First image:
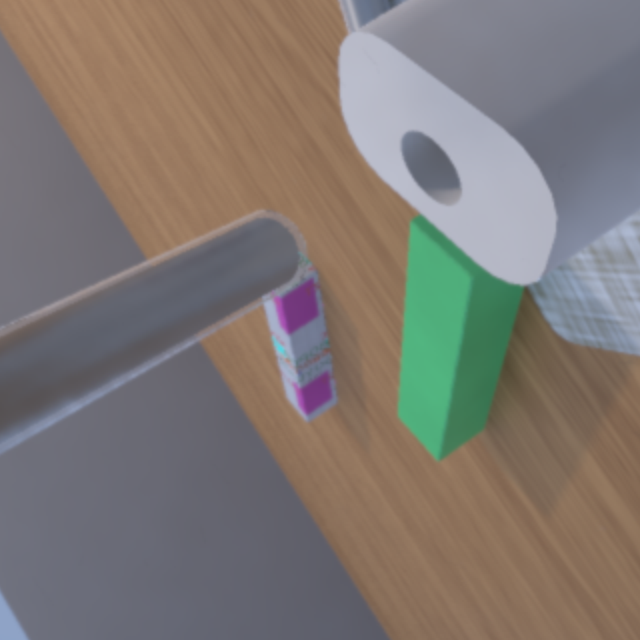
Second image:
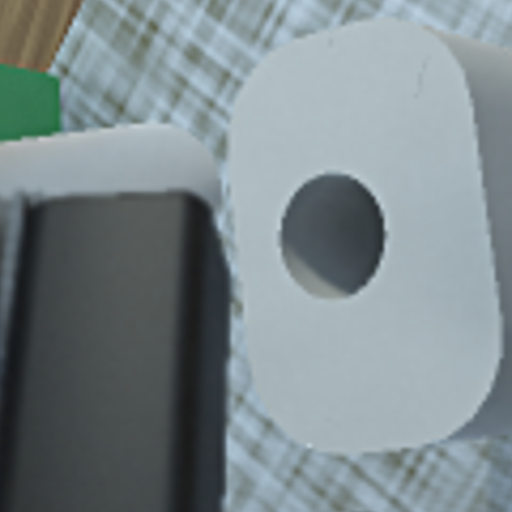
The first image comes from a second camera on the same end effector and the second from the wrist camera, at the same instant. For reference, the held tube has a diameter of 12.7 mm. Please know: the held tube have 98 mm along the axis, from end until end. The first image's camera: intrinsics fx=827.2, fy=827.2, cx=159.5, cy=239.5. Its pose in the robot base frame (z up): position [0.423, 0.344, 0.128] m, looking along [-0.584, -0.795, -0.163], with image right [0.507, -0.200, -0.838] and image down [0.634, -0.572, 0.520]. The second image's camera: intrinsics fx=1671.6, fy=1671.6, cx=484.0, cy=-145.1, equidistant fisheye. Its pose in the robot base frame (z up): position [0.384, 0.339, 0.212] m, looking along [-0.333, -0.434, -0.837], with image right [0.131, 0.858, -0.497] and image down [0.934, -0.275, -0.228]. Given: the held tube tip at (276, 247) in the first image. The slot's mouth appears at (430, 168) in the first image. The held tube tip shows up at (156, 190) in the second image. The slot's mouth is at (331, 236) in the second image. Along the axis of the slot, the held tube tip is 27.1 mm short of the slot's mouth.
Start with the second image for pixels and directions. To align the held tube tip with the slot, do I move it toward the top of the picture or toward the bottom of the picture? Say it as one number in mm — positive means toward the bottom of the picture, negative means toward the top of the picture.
3
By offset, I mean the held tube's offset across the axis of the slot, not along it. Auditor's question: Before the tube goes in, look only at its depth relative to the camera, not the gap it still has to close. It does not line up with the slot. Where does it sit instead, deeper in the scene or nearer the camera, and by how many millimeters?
Deeper in the scene, 1 mm
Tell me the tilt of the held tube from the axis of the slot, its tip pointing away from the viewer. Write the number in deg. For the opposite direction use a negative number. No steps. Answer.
30.5
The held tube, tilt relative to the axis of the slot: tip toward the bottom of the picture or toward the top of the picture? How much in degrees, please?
5.5° up
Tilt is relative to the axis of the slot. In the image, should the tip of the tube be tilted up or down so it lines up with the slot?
down
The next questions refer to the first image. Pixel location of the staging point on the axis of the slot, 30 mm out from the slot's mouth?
(273, 269)
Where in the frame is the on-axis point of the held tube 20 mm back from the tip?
(187, 293)
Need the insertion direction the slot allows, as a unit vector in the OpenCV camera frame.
[0.84, -0.52, 0.16]
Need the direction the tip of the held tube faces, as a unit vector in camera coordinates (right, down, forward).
[0.71, -0.31, 0.64]
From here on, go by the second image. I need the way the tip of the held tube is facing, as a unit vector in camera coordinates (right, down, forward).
[0.00, 0.13, 0.99]
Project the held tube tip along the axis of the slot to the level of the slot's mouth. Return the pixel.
(323, 207)
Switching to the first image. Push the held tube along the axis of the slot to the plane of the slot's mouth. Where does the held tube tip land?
(415, 158)
